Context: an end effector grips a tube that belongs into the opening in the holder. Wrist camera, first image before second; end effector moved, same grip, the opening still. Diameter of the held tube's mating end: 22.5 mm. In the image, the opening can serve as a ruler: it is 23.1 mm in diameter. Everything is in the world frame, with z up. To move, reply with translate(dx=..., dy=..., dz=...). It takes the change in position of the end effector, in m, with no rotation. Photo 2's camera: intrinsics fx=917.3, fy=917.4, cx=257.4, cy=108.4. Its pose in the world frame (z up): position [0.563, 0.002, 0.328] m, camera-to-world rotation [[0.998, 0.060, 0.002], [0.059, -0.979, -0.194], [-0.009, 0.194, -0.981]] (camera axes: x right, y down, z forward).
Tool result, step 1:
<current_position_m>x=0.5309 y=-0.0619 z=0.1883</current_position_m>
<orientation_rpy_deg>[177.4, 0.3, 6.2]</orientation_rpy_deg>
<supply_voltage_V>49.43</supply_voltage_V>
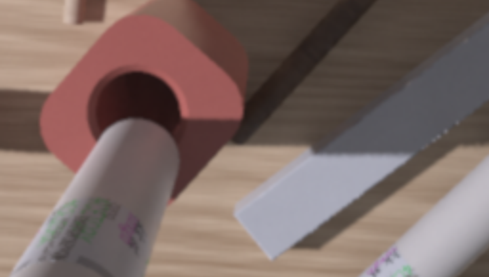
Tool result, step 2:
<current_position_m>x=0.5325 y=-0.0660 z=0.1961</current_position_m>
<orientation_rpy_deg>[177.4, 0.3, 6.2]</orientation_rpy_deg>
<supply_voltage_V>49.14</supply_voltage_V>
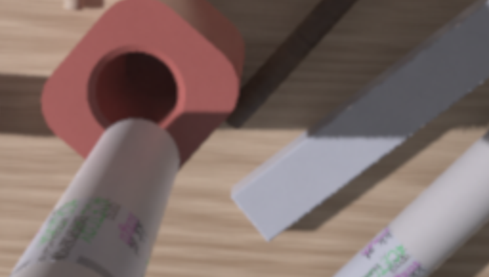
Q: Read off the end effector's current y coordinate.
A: -0.0660
